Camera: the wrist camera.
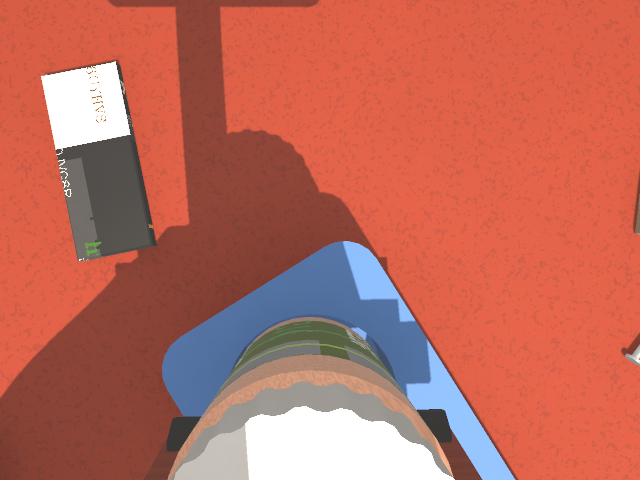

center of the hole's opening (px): (312, 401)
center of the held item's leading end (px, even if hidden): (309, 393)
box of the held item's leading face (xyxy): [239, 323, 379, 464]
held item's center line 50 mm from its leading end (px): (310, 468)
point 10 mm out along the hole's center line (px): (312, 411)
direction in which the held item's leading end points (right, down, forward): [-0.02, 0.03, 1.00]
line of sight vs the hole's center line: 16°
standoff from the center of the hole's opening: 2.5 mm
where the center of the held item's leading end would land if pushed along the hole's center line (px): (309, 390)
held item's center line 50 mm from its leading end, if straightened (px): (311, 468)
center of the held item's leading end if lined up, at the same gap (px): (312, 403)
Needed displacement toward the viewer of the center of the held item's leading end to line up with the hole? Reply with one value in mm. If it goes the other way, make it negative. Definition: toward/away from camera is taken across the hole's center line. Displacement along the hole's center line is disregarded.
-3.0
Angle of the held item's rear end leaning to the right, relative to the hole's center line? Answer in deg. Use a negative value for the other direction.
0
